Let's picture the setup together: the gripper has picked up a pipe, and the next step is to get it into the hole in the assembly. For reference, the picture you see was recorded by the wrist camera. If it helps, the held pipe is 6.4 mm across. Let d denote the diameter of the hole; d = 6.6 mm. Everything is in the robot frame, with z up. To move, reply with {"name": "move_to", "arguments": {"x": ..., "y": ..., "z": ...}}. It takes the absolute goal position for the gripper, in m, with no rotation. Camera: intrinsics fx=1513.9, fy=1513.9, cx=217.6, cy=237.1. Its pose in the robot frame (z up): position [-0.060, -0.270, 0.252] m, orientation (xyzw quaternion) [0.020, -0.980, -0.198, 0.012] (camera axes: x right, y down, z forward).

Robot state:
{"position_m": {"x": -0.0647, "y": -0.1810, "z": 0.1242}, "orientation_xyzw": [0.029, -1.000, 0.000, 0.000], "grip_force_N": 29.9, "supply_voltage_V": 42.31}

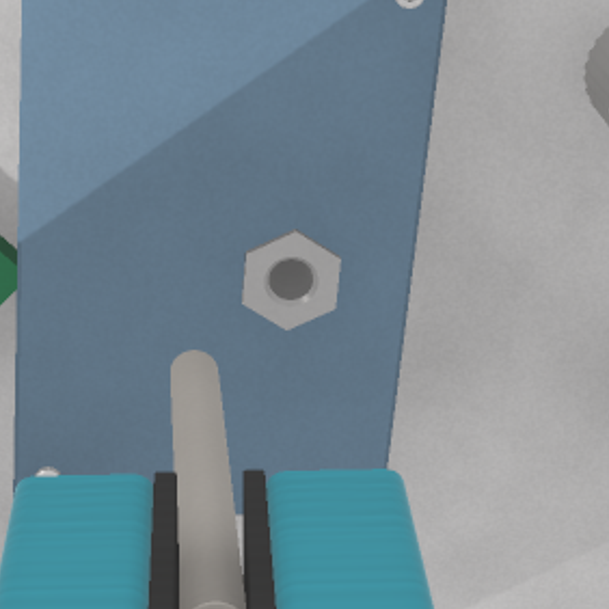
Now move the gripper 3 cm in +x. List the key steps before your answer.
Now at {"x": -0.0647, "y": -0.1810, "z": 0.1242}
Move by {"x": 0.0300, "y": 0.0000, "z": 0.0000}
x: -0.0647 + 0.0300 = -0.0347
y: -0.1810 + 0.0000 = -0.1810
z: 0.1242 + 0.0000 = 0.1242
=> {"name": "move_to", "arguments": {"x": -0.0347, "y": -0.1810, "z": 0.1242}}
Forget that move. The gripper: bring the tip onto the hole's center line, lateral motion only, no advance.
{"name": "move_to", "arguments": {"x": -0.0790, "y": -0.1832, "z": 0.1242}}
